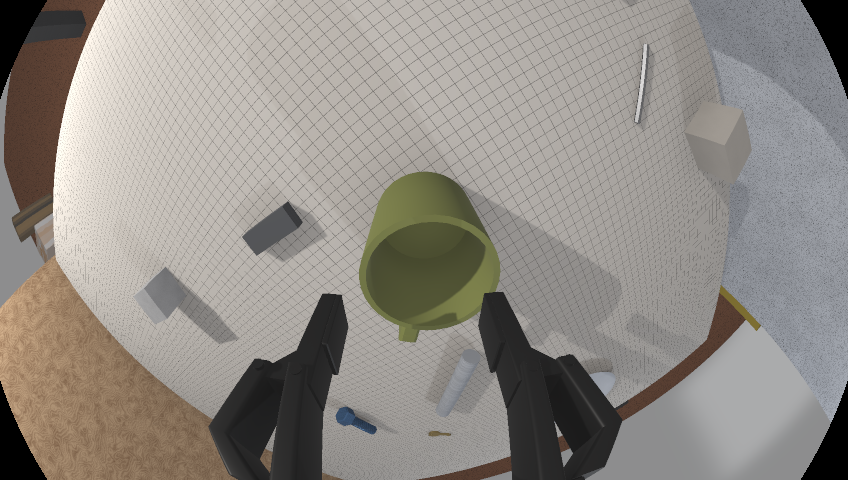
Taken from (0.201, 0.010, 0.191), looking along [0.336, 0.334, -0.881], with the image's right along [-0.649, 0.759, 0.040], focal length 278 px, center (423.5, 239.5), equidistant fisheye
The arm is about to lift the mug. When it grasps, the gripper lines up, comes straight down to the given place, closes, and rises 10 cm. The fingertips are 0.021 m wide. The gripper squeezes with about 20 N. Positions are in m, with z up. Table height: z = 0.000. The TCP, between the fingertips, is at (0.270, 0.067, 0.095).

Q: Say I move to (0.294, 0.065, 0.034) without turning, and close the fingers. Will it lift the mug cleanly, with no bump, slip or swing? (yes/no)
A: no
